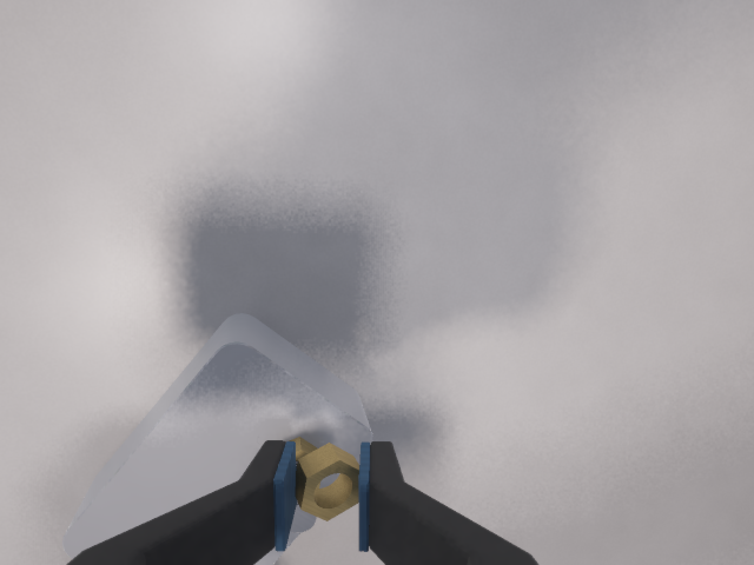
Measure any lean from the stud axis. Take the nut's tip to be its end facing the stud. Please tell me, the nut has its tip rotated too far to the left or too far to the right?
Too far to the left.
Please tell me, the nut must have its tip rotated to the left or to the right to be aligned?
To the right.
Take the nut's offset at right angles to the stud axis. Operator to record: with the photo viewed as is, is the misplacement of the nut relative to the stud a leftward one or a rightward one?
Rightward
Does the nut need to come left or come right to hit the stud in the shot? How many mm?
Left, 6.2 mm
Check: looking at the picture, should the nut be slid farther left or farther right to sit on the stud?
Farther left
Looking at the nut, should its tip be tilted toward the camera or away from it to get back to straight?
away
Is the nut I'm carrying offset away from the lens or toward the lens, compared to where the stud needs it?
It's offset toward the lens.
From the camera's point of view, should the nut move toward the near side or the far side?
Toward the far side.
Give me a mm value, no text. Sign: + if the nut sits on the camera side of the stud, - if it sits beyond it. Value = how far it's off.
12.0
